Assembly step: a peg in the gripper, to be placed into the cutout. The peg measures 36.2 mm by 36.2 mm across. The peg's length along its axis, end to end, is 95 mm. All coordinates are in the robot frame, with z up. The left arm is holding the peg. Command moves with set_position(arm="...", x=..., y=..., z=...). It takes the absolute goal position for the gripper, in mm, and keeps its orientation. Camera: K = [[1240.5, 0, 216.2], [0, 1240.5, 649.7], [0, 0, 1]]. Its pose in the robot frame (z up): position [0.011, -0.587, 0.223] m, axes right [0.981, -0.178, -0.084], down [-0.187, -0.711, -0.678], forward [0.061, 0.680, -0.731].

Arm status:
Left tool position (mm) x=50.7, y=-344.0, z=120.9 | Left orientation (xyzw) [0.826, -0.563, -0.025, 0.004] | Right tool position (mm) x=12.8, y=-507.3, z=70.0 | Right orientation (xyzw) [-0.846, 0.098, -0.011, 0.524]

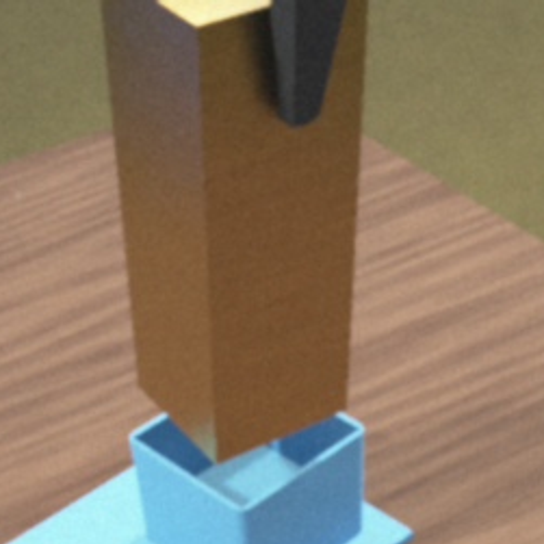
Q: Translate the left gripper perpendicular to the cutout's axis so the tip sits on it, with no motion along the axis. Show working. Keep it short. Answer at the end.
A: Now at x=50.7, y=-344.0, z=120.9
Move by x=0.4, y=0.1, z=0.0
x: 50.7 + 0.4 = 51.1
y: -344.0 + 0.1 = -343.9
z: 120.9 + 0.0 = 120.9
So: set_position(arm="left", x=51.1, y=-343.9, z=120.9)
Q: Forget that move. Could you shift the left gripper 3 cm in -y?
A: set_position(arm="left", x=50.7, y=-374.0, z=120.9)
